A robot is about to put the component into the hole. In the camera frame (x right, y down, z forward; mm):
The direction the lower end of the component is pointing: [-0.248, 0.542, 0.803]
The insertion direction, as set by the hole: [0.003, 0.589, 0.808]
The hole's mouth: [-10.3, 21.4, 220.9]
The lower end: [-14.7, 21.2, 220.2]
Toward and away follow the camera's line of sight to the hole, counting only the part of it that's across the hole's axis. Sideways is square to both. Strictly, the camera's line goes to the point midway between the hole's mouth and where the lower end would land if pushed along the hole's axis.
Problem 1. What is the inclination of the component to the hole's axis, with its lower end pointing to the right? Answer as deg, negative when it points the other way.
-14

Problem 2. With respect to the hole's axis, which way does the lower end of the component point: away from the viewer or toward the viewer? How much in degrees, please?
away, 4°

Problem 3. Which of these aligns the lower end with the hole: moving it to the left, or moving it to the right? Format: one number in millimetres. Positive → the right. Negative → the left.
4.4
